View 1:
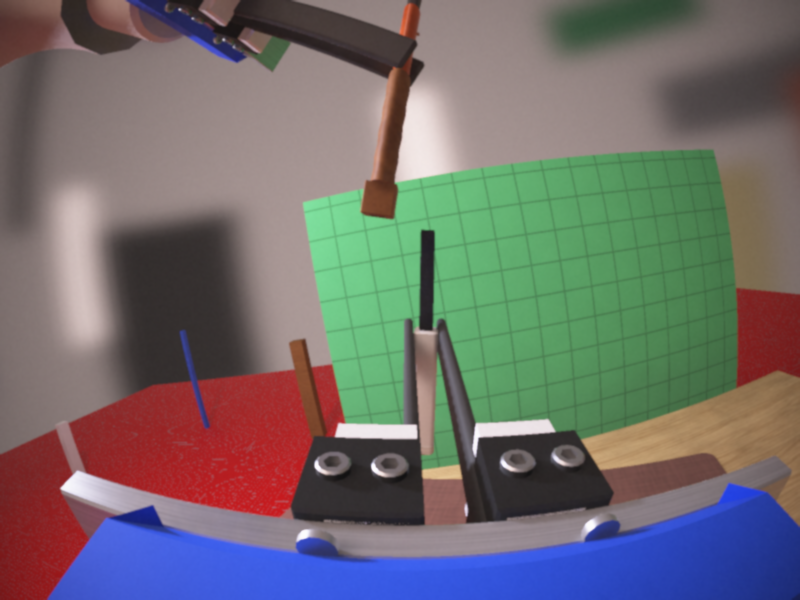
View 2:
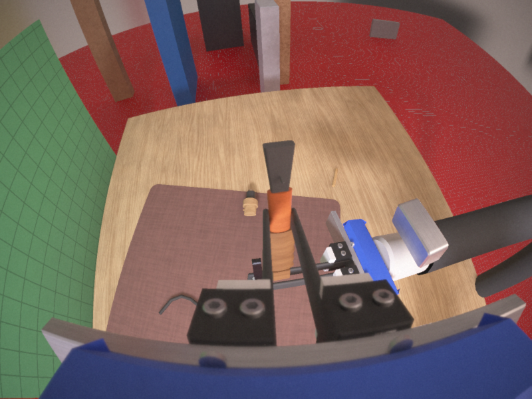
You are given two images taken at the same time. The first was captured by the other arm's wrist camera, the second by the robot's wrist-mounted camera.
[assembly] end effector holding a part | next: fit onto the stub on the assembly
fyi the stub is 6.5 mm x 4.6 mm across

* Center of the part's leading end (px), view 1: x=377, y=216
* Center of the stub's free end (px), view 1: x=427, y=230
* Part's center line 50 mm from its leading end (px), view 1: x=403, y=61
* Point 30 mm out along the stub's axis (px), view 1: x=428, y=140
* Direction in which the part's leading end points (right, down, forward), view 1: [-0.15, 0.98, 0.14]
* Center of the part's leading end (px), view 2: x=280, y=274
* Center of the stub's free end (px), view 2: x=256, y=260
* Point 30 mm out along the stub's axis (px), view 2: x=253, y=236
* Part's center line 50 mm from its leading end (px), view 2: x=280, y=219
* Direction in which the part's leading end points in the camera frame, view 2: [0.05, 0.77, 0.63]
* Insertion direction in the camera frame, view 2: [0.03, 0.68, 0.73]
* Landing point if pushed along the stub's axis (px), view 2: x=280, y=276
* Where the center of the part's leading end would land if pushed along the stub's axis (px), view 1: x=377, y=227
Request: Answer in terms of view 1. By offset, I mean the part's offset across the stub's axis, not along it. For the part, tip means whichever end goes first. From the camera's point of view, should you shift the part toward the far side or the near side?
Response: The far side
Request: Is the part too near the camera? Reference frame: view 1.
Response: Yes
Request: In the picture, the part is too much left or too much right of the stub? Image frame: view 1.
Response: Too much left
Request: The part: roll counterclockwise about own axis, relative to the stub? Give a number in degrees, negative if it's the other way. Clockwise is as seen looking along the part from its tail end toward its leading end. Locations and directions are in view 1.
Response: 3
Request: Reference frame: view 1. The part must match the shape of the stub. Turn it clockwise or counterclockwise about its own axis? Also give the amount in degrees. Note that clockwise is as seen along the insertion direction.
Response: Clockwise, 3°
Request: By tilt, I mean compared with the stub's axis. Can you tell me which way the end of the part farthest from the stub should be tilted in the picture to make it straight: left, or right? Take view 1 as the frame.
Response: Left
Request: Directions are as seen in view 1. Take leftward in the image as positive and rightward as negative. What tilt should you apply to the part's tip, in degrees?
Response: -8°
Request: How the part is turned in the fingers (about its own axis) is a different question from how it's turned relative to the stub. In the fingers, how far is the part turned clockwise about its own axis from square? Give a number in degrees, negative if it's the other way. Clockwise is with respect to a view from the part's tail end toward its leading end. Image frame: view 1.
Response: -9
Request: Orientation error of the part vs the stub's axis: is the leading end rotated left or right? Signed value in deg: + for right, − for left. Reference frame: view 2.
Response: 1
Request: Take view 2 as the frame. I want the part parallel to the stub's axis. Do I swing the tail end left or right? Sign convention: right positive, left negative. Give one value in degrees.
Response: 1
